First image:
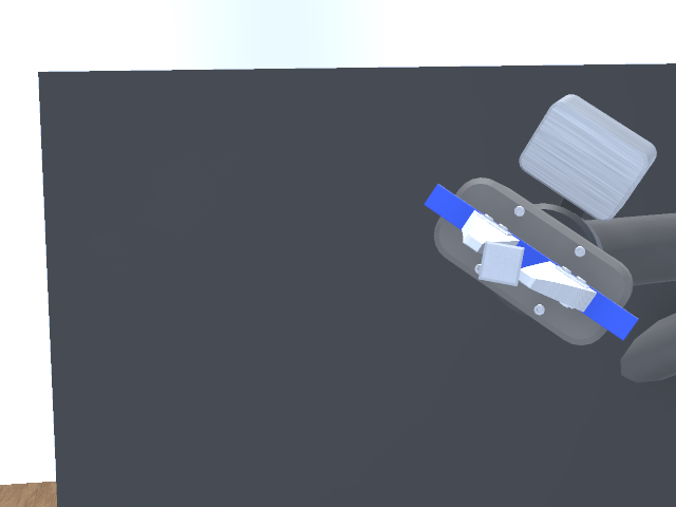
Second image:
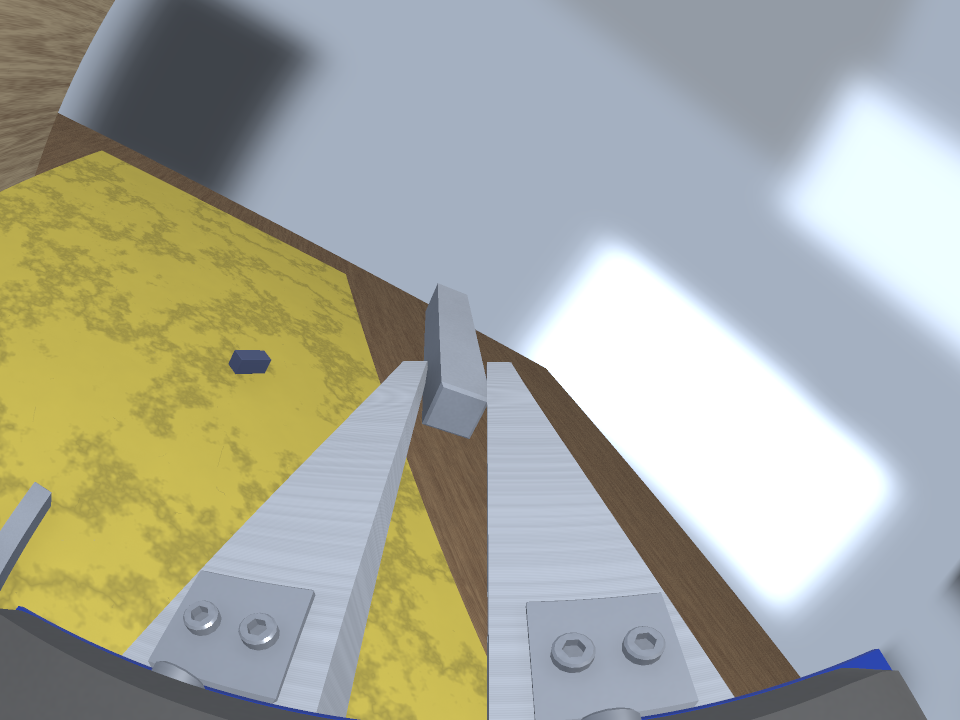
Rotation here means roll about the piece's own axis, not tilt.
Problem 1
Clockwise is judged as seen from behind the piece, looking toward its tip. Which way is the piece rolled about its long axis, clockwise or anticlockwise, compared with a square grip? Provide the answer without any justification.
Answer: Clockwise
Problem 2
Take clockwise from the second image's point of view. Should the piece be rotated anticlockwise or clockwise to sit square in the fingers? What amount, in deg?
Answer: 24.1° anticlockwise
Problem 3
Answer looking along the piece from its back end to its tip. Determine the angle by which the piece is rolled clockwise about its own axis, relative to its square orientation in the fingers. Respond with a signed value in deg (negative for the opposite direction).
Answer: 24.1
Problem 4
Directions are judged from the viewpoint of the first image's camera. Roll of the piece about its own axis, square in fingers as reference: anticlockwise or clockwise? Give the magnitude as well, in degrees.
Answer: 24.1° anticlockwise
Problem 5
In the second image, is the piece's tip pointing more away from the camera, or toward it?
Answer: Away
